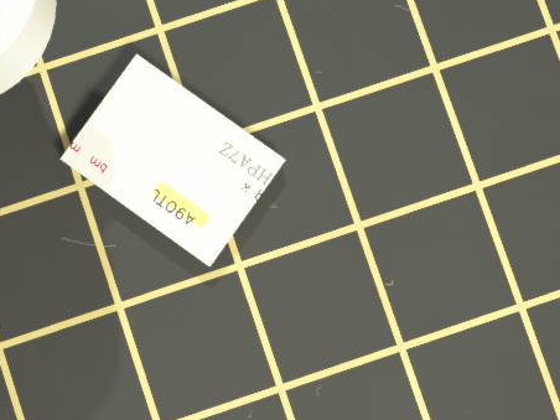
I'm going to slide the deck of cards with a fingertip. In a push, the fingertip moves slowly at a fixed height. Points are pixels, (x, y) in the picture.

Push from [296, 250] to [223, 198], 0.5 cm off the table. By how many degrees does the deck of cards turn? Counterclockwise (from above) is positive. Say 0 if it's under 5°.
0
